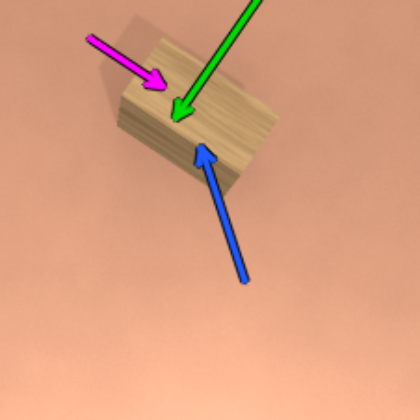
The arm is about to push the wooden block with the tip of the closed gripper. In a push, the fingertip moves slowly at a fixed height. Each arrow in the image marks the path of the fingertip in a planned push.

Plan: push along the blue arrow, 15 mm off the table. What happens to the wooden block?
It slides, and turns counterclockwise by about 15° (seen from above).
